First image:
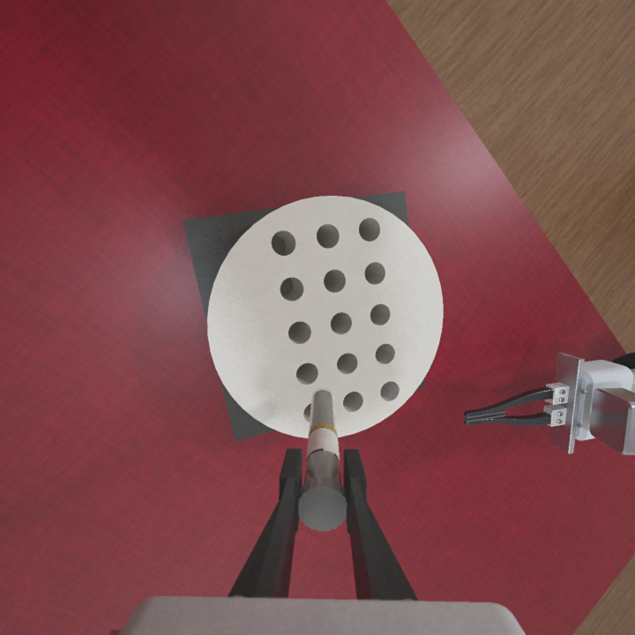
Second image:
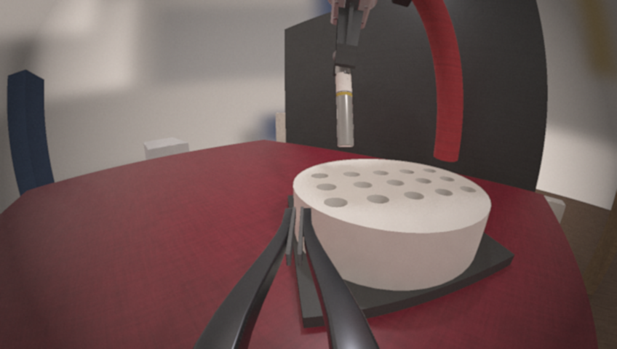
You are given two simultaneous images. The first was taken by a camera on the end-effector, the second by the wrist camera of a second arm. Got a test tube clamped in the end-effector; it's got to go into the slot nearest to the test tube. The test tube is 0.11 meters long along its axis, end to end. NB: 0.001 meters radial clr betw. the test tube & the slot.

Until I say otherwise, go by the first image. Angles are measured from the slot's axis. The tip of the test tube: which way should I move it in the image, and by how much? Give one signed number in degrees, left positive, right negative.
16°
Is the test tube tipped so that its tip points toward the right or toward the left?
Its tip points toward the right.
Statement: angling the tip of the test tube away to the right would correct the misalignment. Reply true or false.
false
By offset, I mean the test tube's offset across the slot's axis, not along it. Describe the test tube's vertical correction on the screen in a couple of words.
Move it up
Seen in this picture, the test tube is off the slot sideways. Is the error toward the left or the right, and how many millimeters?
Toward the right, 4.8 mm
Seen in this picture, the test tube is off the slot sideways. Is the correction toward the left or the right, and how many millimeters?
Toward the left, 4.8 mm
